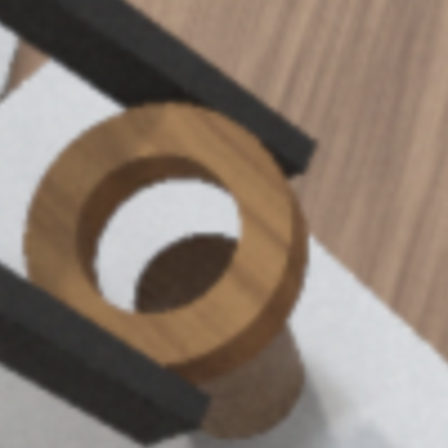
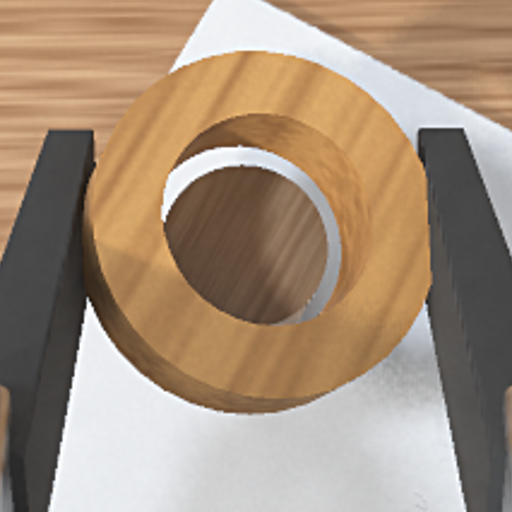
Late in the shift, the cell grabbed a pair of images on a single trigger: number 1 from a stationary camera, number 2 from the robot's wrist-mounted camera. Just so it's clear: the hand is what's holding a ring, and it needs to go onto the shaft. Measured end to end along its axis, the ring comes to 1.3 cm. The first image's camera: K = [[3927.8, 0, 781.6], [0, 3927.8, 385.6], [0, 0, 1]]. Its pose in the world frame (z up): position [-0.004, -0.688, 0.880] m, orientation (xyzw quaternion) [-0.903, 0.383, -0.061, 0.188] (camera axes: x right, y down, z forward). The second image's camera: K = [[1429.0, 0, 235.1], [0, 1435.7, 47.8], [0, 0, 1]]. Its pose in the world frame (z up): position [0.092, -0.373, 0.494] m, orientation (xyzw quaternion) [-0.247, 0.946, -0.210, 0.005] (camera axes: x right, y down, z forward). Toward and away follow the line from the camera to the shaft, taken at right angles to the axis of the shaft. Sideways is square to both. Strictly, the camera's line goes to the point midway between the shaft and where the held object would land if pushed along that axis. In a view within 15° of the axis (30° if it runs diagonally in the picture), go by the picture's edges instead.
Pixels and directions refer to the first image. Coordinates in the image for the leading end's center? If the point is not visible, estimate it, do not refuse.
(177, 258)
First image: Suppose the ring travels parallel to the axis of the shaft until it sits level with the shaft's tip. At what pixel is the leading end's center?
(188, 285)
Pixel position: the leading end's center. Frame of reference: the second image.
(243, 244)
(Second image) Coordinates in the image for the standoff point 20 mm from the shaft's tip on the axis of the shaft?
(261, 199)
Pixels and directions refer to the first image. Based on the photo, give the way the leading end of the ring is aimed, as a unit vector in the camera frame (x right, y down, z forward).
[0.09, 0.27, 0.96]
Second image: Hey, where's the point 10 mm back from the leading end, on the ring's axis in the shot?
(263, 223)
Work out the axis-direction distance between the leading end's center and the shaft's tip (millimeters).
10 mm
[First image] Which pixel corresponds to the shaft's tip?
(203, 296)
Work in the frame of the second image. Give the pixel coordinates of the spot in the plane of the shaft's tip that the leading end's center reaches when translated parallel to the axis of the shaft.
(236, 265)
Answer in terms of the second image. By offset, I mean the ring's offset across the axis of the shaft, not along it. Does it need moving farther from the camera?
Yes.
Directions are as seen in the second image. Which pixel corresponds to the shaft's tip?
(244, 244)
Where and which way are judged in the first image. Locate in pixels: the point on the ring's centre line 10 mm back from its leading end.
(161, 239)
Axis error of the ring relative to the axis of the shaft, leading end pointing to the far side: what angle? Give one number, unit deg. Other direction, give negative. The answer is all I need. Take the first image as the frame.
+5.1
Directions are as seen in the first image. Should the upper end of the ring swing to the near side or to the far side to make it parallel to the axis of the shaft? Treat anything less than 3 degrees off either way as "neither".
far side
